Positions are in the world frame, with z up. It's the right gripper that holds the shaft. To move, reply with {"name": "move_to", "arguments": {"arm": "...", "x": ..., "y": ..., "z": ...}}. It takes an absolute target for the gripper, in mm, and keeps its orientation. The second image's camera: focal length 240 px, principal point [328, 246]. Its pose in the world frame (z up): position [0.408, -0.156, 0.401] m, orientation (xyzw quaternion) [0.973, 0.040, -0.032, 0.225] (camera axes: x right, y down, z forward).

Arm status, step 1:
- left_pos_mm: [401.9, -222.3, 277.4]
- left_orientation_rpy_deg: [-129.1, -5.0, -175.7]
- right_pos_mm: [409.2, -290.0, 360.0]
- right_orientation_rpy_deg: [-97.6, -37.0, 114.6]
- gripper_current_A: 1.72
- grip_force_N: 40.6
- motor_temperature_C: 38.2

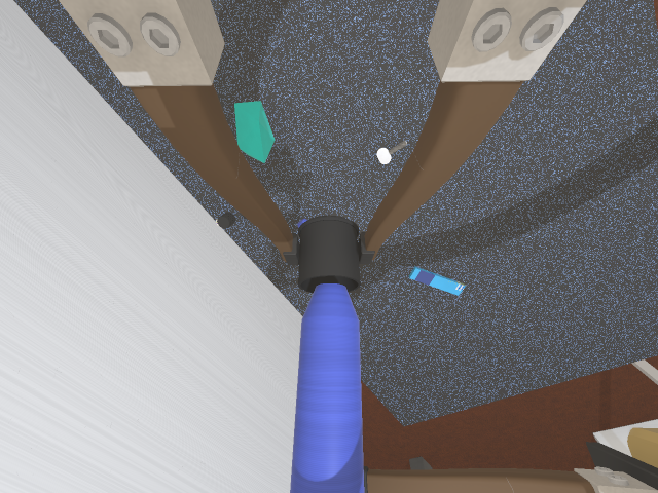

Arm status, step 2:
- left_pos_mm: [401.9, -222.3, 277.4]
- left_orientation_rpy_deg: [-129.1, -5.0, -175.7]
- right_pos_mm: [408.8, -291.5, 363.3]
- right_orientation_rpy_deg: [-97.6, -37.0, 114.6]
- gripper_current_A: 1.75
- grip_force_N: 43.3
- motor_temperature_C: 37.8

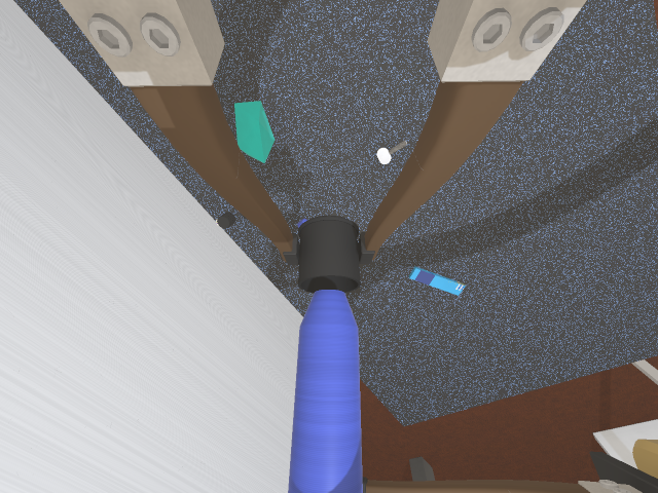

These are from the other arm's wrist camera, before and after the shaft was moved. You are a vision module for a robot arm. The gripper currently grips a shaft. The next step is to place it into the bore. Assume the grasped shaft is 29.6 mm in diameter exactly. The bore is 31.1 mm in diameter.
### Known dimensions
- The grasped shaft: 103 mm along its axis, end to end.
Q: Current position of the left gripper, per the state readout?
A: [401.9, -222.3, 277.4]
